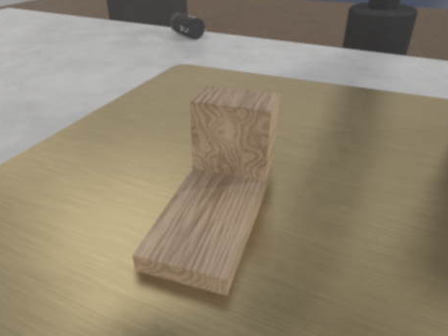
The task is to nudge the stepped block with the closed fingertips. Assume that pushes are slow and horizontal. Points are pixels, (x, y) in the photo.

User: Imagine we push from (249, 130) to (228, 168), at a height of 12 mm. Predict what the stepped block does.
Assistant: It slides along with almost no turn.
